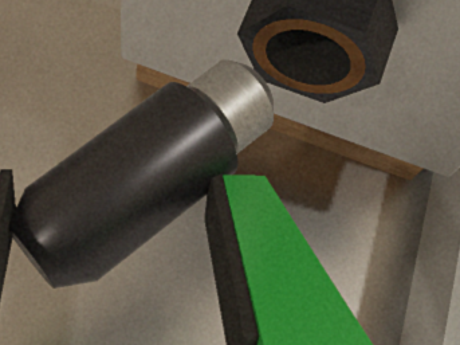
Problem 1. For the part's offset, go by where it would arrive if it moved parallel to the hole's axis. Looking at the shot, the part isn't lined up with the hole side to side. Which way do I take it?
Right
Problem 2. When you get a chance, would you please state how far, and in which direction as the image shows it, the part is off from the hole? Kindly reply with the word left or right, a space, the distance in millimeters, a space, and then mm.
left 8 mm
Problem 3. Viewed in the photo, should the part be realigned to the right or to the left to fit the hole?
Right
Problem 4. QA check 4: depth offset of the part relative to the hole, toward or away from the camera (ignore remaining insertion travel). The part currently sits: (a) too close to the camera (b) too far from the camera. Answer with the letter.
b
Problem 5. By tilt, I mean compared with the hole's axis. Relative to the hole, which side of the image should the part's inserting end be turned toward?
Left
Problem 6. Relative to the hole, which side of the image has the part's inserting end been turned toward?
Right
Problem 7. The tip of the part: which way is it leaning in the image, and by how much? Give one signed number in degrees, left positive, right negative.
-28°
